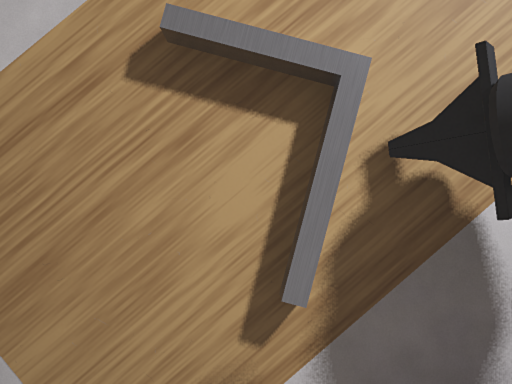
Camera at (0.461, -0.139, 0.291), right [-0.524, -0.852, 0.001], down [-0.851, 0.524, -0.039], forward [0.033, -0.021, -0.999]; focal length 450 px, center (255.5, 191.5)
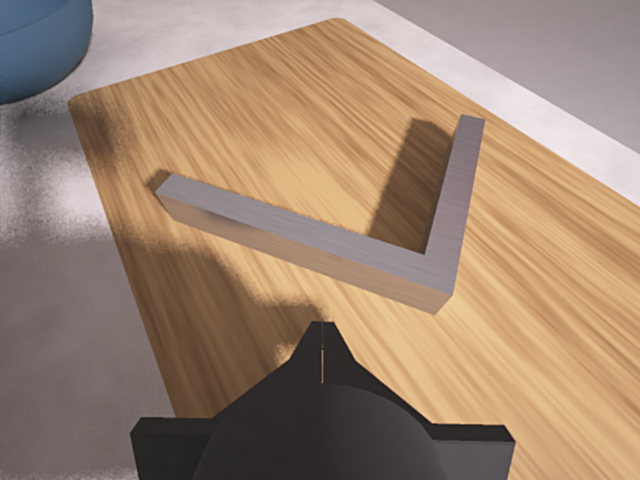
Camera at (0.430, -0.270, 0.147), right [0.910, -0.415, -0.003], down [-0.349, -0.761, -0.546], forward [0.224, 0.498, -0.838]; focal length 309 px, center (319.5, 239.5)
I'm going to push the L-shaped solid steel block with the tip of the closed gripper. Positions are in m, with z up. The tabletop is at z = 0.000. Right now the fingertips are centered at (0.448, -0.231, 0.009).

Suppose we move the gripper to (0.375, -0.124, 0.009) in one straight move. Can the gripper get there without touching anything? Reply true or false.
true

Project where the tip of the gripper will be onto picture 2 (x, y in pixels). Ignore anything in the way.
(126, 211)
